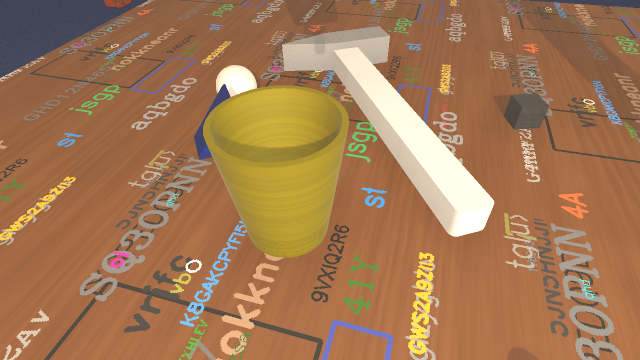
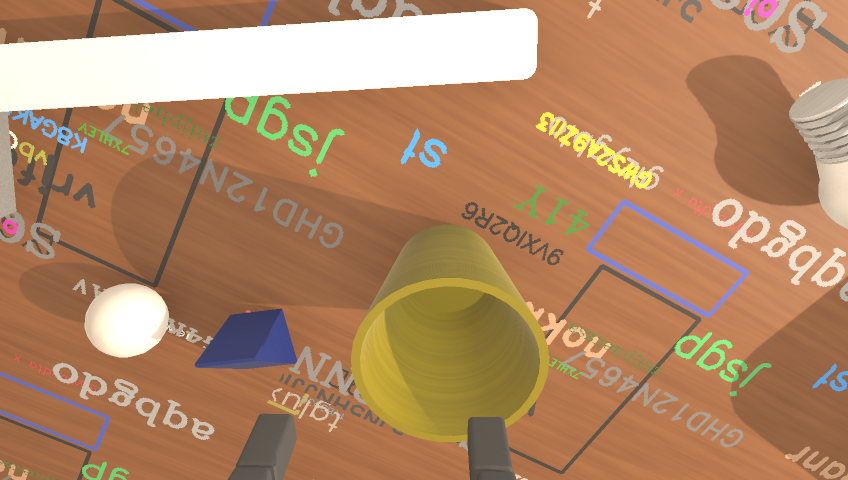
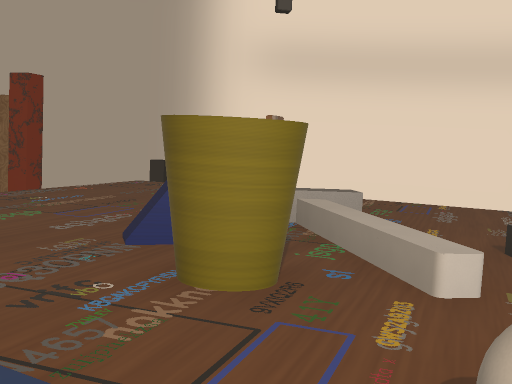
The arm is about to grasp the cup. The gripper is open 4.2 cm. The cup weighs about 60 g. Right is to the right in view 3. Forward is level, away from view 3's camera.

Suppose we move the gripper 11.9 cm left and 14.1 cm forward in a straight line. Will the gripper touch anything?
No.
